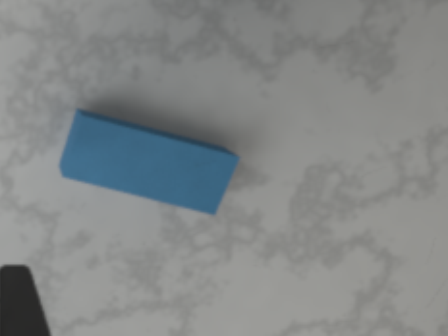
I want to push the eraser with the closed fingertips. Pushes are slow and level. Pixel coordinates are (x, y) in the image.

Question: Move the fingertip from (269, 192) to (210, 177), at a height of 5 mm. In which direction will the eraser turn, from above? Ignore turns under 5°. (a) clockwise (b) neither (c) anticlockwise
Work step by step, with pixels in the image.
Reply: In the image, it goes mostly left.
The center of mass is at (145, 161).
The push's line passes through the center of mass.
Pushing left, through the center of mass, slides it with almost no turn.
Answer: b
